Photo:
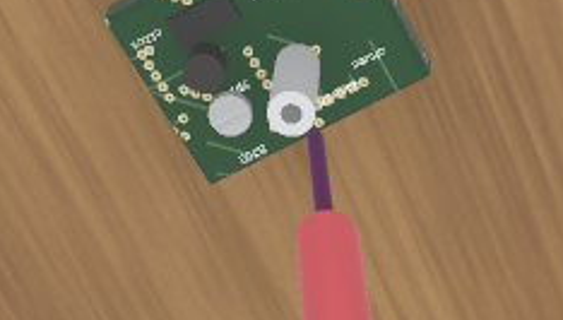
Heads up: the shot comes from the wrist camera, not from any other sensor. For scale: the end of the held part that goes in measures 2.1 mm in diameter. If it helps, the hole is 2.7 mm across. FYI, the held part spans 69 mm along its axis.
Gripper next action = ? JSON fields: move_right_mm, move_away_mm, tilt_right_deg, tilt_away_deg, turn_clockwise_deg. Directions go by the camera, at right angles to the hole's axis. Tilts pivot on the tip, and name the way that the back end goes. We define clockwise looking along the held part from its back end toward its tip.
{"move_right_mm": -2.9, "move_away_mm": 1.9, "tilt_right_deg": -7, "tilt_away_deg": -6, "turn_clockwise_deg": 0}
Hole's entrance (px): (291, 114)
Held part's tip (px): (313, 126)
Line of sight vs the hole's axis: 23°
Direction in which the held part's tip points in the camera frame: [-0.07, -0.65, 0.76]
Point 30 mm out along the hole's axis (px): (276, 223)
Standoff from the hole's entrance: 7 mm
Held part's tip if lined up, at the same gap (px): (288, 137)
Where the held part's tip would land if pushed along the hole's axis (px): (316, 102)
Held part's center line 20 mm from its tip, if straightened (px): (306, 199)
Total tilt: 9°
